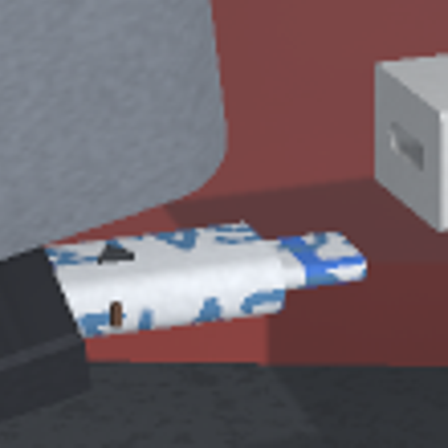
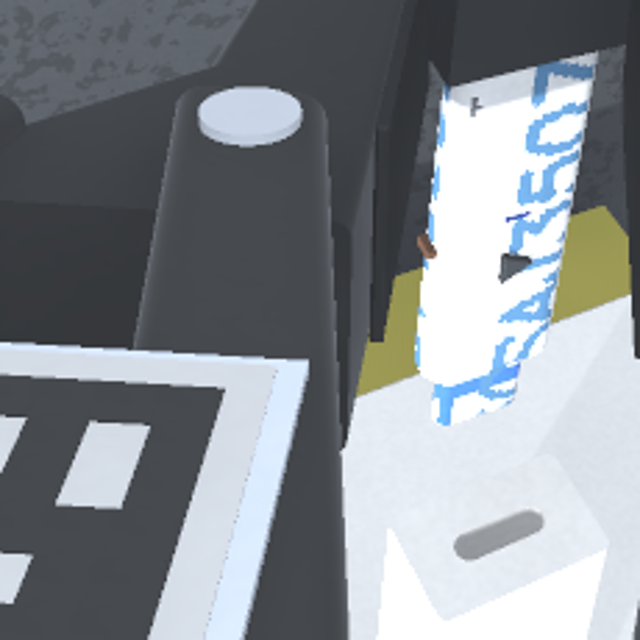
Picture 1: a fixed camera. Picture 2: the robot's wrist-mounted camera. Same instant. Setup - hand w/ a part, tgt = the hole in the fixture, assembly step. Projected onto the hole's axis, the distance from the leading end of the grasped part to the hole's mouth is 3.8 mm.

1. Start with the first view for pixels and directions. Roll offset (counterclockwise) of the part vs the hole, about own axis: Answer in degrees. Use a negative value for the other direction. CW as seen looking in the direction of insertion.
-3
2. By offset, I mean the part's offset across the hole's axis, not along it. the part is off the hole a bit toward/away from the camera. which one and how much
away, 4.6 mm
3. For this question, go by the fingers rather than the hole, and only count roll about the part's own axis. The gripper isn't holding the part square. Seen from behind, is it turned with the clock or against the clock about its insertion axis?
It's turned against the clock.
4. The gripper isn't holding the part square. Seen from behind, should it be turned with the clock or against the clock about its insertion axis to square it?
It should be turned with the clock.
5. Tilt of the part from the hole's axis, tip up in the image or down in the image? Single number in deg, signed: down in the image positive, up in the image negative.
0
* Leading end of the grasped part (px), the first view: (351, 255)
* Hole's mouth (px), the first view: (407, 146)
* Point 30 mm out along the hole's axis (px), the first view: (19, 194)
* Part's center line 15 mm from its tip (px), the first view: (159, 280)
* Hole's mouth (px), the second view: (499, 533)
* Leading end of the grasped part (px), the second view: (473, 406)
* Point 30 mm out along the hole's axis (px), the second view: (545, 260)
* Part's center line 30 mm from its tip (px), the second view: (513, 124)
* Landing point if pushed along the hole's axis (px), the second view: (468, 436)
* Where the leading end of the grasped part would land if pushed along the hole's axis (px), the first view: (398, 249)
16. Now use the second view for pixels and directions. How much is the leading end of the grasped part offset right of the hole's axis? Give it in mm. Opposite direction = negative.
-3.5
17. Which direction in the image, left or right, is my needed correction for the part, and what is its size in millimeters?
Right, 3.5 mm
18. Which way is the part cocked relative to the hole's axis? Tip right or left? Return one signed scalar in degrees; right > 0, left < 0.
0
